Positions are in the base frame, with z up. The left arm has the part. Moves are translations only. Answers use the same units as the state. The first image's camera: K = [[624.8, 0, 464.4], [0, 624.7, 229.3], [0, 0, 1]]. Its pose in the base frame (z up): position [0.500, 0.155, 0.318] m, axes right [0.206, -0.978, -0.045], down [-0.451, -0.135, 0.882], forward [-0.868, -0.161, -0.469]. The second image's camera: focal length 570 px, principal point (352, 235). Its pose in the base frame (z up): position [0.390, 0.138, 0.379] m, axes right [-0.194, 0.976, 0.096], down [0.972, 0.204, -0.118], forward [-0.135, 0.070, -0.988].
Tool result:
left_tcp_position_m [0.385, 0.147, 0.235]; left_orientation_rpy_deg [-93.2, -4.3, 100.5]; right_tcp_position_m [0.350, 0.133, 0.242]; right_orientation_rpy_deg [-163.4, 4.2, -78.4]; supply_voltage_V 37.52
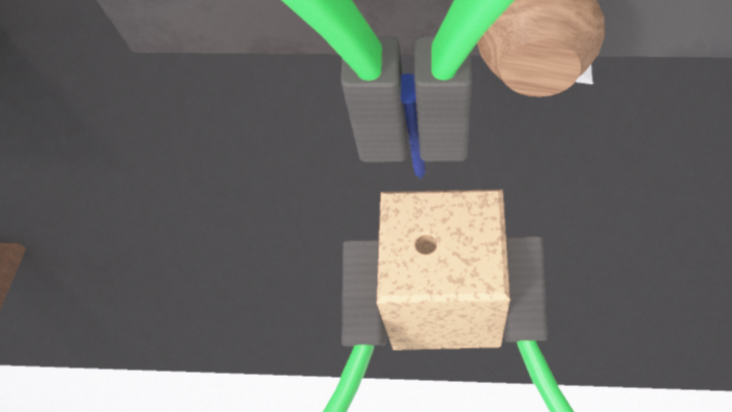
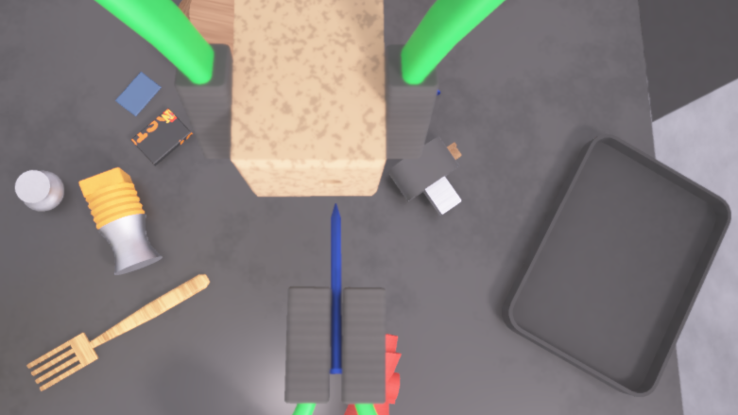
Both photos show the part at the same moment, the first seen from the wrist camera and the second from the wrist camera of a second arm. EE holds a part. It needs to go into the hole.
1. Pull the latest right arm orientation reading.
[-163.4, 4.2, -78.4]

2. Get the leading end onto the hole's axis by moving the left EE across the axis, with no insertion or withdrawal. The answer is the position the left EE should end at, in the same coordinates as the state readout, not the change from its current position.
[0.385, 0.144, 0.253]

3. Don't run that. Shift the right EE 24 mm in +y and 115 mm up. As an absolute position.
[0.350, 0.157, 0.357]
